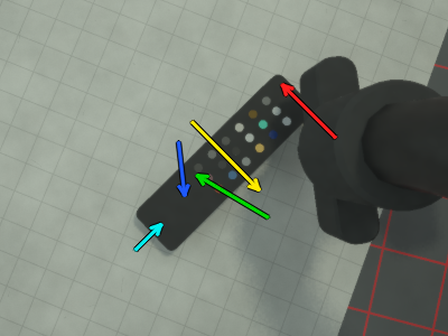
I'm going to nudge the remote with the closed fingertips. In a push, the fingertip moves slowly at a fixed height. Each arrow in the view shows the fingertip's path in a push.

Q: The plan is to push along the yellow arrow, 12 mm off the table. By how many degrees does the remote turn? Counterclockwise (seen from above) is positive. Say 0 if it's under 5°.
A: -37
